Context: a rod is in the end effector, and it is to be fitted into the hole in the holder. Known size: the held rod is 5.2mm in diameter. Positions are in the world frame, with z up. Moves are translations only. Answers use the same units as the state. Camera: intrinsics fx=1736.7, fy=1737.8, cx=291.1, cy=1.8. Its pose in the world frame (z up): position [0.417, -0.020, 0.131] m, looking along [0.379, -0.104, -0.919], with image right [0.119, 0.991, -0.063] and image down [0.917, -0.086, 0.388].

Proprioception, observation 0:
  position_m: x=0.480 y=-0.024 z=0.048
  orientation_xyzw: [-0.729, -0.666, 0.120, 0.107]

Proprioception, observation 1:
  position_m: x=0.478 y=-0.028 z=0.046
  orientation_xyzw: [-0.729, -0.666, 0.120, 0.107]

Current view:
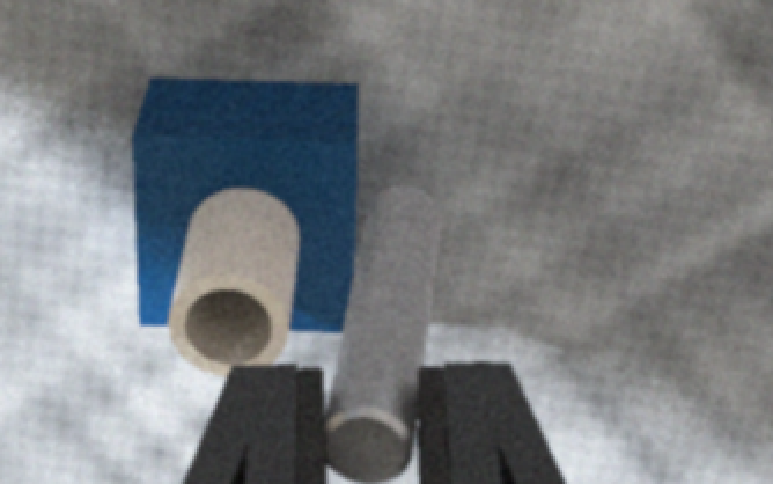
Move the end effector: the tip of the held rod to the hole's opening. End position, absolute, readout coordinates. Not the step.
x=0.486 y=-0.042 z=0.046
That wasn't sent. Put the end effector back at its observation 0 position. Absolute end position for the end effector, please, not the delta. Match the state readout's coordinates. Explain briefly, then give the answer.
Now at x=0.478 y=-0.028 z=0.046
Move by x=0.002 y=0.004 z=0.002
x: 0.478 + 0.002 = 0.480
y: -0.028 + 0.004 = -0.024
z: 0.046 + 0.002 = 0.048
So: x=0.480 y=-0.024 z=0.048
